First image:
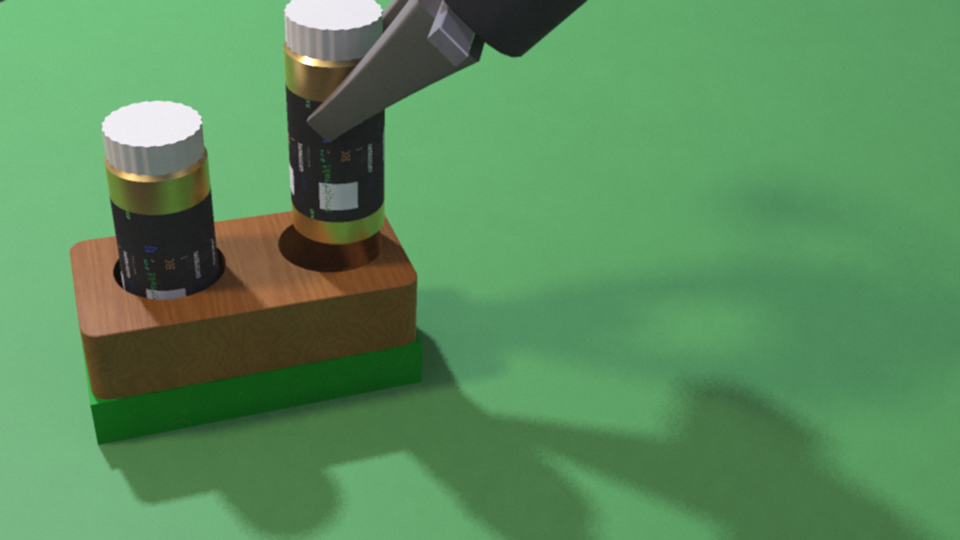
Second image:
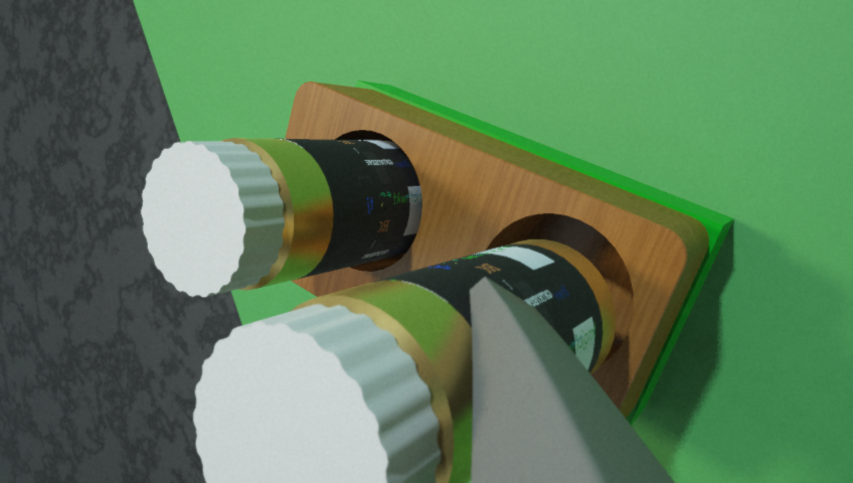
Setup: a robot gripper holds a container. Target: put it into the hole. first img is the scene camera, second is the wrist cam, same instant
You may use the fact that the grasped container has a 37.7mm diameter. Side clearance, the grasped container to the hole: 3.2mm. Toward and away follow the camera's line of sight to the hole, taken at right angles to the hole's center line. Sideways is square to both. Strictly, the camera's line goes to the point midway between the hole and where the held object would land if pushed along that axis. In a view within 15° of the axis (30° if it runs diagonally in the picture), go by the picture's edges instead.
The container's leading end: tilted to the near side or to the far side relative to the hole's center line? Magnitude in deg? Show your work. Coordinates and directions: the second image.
If it were straight, the container would be seen about 26° from end-on
It's seen about 26° from end-on
Its rear end leans 26 - 26 = 0°
Final answer: 0 degrees

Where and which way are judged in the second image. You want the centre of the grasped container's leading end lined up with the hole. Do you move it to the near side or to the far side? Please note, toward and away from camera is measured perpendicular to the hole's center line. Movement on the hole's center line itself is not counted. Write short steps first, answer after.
The second image: leading end at (543, 312), hole at (549, 295)
The first image: leading end at (338, 222), hole at (331, 242)
Let g be the gap along the axis, d the offset away from the second image's camera, and s the offset downward in the second image
s ≈ 3.1 mm
In the second image it looks 3.3 mm out along the axis: 0.41 g + 0.91 d - 0.02 s = 3.3
In the first image it looks 8.1 mm out along the axis: 0.83 g - 0.51 d - 0.23 s = 8.1
Solving: g = 10.1 mm, d = -0.9 mm
Final answer: far side

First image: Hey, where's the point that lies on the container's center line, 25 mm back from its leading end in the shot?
(337, 170)

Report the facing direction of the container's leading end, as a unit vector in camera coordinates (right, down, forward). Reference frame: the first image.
[-0.05, 0.82, 0.58]

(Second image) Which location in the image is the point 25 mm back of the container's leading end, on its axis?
(500, 335)

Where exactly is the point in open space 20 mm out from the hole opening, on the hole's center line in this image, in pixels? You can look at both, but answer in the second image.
(518, 311)

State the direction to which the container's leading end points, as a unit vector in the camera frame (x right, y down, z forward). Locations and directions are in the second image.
[0.53, -0.11, 0.84]

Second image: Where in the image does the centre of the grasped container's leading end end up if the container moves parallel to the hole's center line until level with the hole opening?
(558, 304)

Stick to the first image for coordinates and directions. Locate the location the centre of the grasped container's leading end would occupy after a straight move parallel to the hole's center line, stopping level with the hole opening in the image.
(339, 242)

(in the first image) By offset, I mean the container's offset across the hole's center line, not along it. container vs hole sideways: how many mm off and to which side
3.2 mm, right

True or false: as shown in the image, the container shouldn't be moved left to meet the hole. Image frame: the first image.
False
